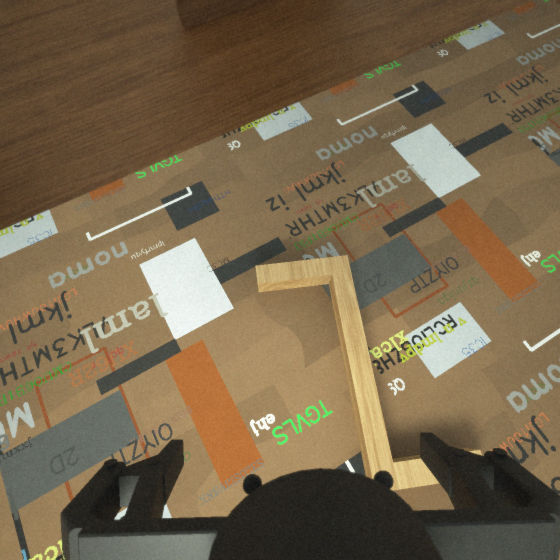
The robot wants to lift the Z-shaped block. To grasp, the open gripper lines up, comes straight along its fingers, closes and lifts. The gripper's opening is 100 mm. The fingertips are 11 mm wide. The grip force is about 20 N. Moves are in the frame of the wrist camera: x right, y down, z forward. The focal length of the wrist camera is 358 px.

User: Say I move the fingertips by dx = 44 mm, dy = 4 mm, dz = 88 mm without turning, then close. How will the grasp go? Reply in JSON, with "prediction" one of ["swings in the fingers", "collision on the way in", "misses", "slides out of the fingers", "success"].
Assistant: {"prediction": "success"}

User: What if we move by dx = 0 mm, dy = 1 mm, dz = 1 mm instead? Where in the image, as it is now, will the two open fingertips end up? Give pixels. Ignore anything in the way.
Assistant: (184, 454) and (418, 447)

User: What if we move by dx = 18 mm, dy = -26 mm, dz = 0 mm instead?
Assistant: (225, 391) and (461, 385)

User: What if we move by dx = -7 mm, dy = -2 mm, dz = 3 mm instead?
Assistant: (169, 444) and (401, 437)

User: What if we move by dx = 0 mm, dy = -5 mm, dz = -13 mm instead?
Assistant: (174, 455) and (433, 448)
